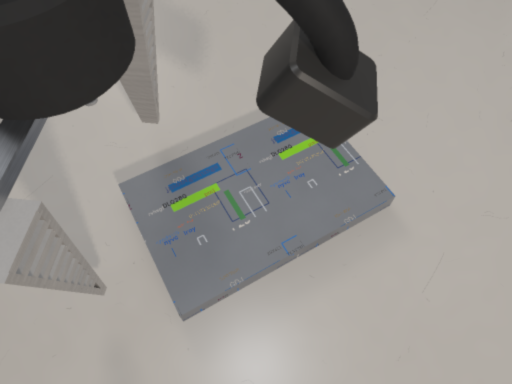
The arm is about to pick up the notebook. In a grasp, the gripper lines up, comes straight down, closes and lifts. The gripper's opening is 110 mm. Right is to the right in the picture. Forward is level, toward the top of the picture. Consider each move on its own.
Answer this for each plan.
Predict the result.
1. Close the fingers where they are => The fingers miss it, and close on air.
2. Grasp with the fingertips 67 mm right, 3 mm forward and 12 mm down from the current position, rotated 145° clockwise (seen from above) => It's held firmly, and lifts cleanly.
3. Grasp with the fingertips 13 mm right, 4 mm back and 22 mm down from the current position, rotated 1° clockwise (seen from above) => A finger hits the table on the way in.
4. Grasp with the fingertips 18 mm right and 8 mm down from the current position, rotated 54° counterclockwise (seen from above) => A finger hits the notebook on the way in.
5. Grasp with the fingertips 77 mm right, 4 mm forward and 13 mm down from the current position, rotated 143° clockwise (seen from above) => It's held firmly, and lifts cleanly.
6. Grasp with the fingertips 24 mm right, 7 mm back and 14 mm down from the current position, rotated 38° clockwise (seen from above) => A finger hits the notebook on the way in.
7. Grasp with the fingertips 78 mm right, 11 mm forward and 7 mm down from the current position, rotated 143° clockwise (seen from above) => It's held firmly, and lifts cleanly.
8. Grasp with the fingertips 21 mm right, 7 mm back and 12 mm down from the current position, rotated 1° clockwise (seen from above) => It slips out as the fingers close.
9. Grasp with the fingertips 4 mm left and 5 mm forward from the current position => The fingers miss it, and close on air.
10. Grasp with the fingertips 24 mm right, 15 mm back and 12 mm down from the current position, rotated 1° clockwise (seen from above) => It slips out as the fingers close.
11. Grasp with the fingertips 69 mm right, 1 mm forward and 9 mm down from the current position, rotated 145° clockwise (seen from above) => It's held firmly, and lifts cleanly.
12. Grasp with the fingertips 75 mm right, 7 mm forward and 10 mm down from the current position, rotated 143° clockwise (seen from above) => It's held firmly, and lifts cleanly.
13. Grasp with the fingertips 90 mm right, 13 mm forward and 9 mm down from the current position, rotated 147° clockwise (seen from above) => It's held firmly, and lifts cleanly.
